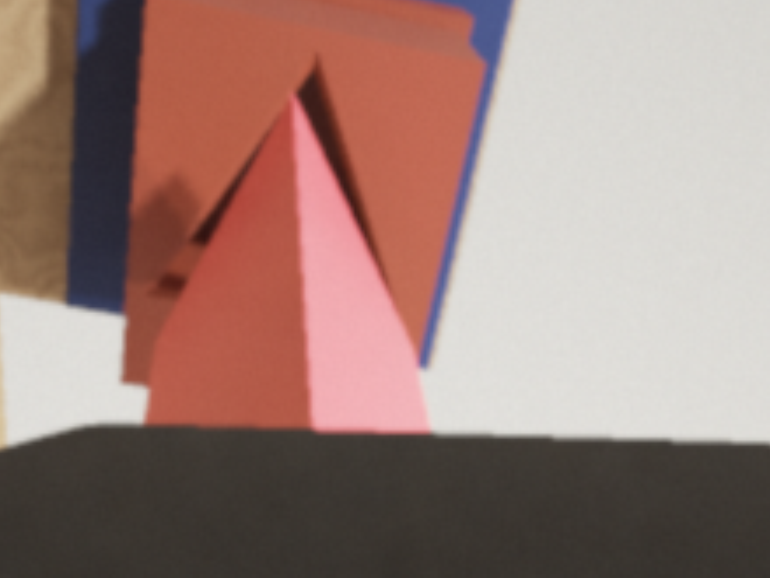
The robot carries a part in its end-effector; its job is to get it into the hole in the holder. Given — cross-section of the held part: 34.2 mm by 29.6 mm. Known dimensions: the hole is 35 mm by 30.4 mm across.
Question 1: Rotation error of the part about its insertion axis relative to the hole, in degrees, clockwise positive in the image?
-7.5

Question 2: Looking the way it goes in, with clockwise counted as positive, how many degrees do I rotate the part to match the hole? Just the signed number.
+7.5

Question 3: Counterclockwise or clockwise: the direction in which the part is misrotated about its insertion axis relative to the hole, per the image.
counterclockwise

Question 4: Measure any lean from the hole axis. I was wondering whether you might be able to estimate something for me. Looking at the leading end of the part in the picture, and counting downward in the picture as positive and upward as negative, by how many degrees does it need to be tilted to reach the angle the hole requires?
+4.5°
